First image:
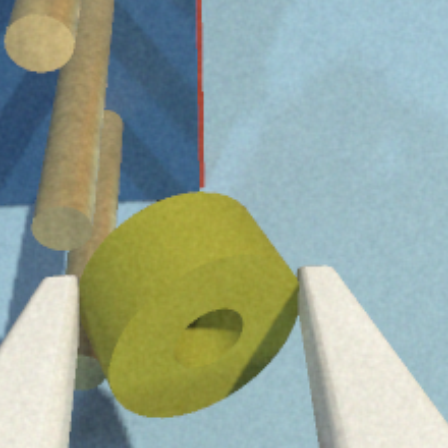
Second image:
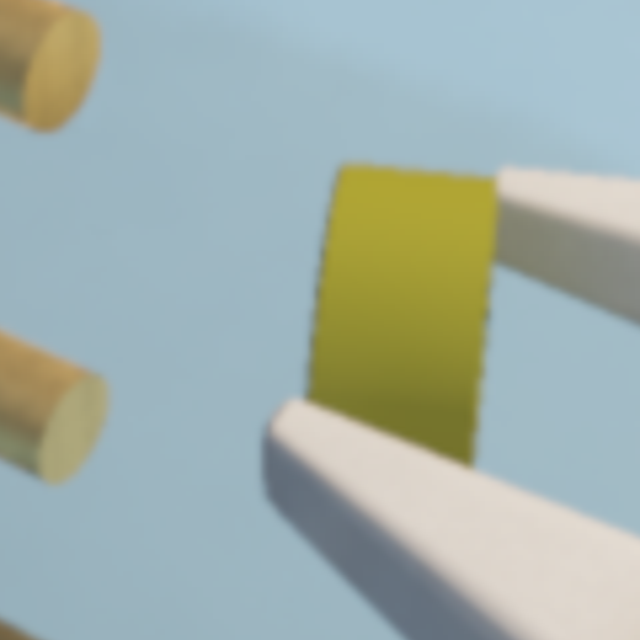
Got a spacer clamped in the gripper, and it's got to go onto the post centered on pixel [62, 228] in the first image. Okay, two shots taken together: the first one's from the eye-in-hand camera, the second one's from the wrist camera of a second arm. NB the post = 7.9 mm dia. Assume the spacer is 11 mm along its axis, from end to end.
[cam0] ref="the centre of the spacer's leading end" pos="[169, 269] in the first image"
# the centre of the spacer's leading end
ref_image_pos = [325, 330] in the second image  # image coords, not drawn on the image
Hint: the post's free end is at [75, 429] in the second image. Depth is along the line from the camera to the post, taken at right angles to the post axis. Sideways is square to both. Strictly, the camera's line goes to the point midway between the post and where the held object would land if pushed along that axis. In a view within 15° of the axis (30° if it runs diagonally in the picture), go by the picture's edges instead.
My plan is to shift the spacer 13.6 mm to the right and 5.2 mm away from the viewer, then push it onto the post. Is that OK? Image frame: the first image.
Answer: No. That move goes the wrong way. Swing the spacer's back end 23 degrees to the left and 3 degrees away from the viewer, pivoting on its leading end. Shift the spacer 13.6 mm to the left and 5.2 mm away from the viewer. Then push it straight on.

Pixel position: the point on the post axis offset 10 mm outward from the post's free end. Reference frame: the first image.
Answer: [53, 289]

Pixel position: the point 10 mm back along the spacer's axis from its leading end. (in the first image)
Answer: [205, 332]

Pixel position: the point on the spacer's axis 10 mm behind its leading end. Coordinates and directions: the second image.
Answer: [471, 346]

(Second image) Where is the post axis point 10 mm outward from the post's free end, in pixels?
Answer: [199, 488]

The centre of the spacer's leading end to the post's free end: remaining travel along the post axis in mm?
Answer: 11.0 mm

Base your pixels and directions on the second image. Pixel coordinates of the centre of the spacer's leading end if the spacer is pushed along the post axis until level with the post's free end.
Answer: [192, 273]

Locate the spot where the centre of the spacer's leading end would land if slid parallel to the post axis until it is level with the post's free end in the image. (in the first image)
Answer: [169, 203]
